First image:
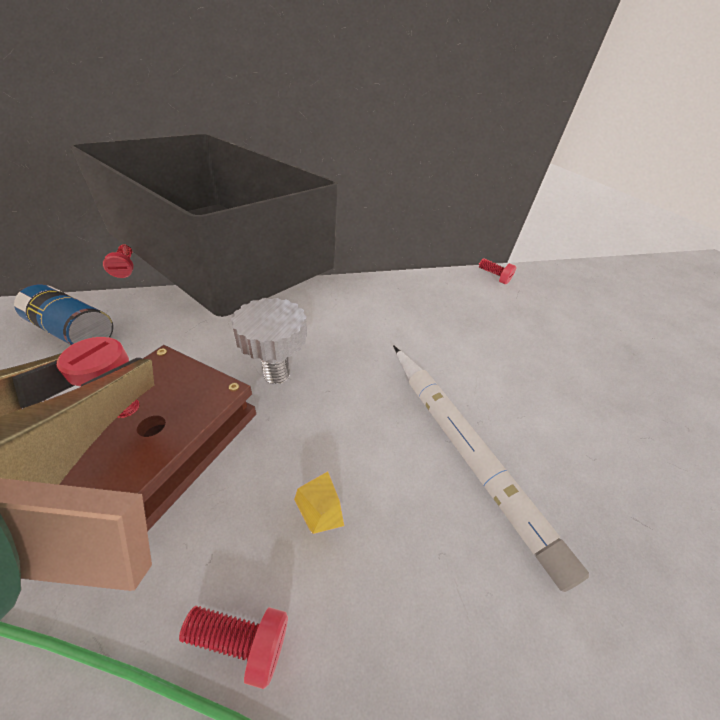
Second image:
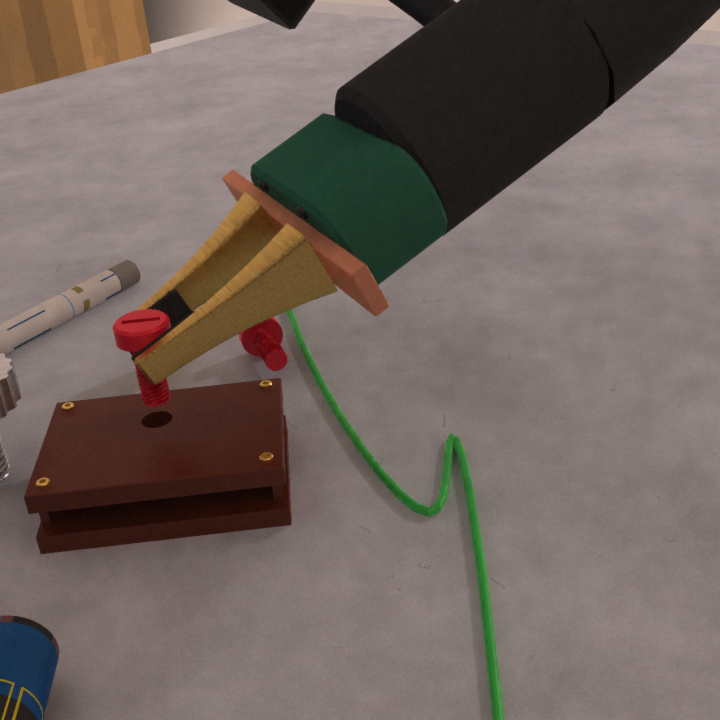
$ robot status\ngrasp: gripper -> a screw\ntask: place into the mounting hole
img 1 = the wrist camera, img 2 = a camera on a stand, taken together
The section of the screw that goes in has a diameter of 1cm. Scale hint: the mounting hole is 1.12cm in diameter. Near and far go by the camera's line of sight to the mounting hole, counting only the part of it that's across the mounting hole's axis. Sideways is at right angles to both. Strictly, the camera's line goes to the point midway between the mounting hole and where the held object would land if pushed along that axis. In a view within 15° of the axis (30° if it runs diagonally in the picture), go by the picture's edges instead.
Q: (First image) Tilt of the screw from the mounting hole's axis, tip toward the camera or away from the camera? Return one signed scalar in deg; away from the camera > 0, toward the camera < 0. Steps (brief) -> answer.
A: If it were straight, the screw would be seen about 46° from end-on
It's seen about 46° from end-on
Its upper end leans 46 - 46 = 0°
Answer: 0
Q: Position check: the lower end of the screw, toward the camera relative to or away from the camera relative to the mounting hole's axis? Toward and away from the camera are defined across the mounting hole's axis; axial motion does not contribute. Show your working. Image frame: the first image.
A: The first image: tip at (126, 408), mounting hole at (151, 425)
The second image: tip at (156, 399), mounting hole at (156, 419)
Let g be the gap along the axis, d the offset away from the first image's camera, and s the offset to the right in the first image
s ≈ -4.1 mm
In the first image it looks 11.0 mm out along the axis: 0.67 g + 0.74 d + 0.01 s = 11.0
In the second image it looks 6.8 mm out along the axis: 0.86 g - 0.44 d + 0.26 s = 6.8
Solving: g = 11.5 mm, d = 4.5 mm
Answer: Away
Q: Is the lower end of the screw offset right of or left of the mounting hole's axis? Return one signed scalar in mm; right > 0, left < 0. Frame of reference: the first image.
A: -4.1
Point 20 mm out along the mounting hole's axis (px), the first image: (133, 396)
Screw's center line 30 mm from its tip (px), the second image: (141, 323)
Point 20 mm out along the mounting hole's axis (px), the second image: (146, 371)
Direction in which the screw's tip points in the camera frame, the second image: [0.08, 0.87, 0.49]
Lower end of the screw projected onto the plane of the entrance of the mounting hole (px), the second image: (162, 427)
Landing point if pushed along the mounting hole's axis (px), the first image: (137, 424)
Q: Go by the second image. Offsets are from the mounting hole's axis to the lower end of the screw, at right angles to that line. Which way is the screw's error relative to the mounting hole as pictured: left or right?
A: Right
